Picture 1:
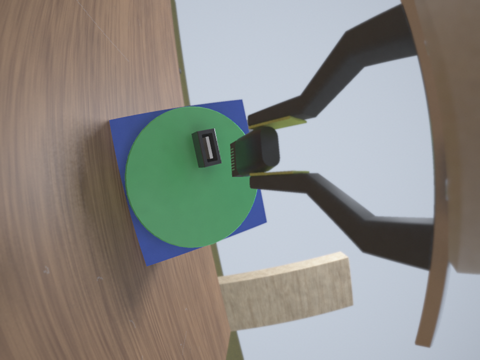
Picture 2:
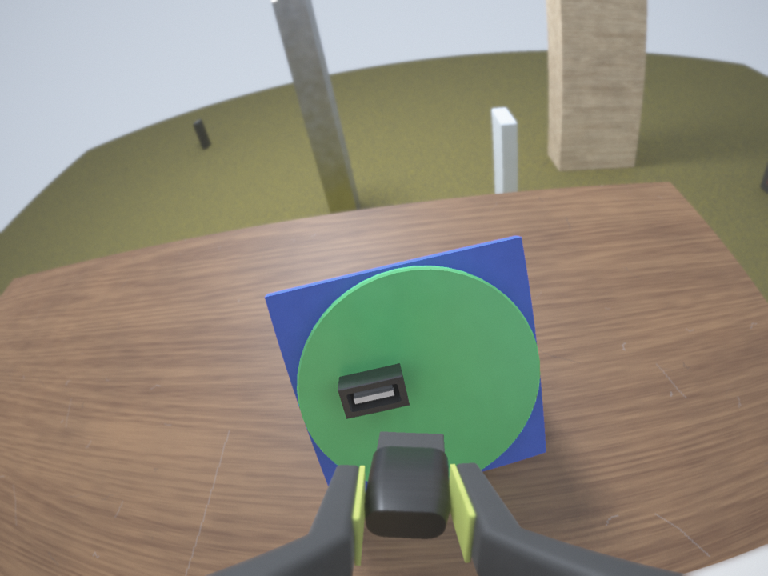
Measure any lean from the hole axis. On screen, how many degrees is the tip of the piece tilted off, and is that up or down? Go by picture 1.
8°, down

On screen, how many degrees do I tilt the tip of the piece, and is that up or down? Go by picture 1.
8°, up

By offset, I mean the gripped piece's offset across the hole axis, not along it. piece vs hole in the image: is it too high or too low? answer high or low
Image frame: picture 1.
low

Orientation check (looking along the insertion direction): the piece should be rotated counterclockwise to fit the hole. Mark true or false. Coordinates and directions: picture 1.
True
